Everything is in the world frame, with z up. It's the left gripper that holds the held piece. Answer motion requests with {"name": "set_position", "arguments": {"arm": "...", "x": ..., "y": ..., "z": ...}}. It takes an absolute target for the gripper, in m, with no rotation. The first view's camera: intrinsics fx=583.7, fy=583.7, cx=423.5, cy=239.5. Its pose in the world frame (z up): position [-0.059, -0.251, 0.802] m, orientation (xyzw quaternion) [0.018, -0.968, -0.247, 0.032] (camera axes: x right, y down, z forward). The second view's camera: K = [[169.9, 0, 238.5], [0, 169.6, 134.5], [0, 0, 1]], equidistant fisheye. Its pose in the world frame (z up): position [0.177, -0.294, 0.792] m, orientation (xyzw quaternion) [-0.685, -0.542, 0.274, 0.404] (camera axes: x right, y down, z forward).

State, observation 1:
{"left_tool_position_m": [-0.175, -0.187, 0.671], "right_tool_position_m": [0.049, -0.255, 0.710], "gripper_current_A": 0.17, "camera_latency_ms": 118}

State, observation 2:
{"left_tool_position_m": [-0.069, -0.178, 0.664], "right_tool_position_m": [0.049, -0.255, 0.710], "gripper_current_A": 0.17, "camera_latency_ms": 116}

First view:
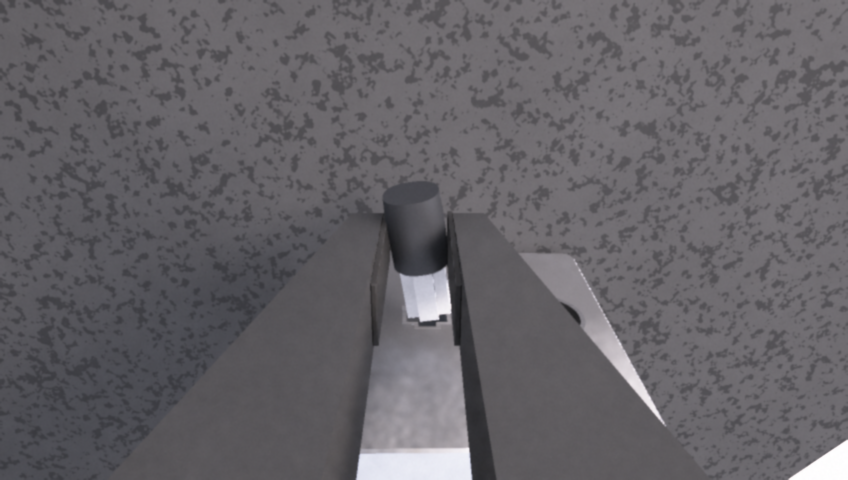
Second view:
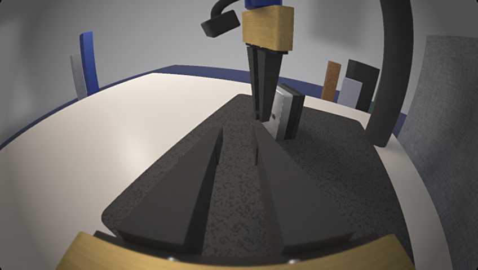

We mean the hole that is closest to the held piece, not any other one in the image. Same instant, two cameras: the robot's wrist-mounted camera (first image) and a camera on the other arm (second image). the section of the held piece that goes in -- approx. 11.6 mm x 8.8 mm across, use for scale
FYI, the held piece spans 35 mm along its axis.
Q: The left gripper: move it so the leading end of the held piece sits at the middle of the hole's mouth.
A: {"name": "set_position", "arguments": {"arm": "left", "x": -0.069, "y": -0.170, "z": 0.656}}
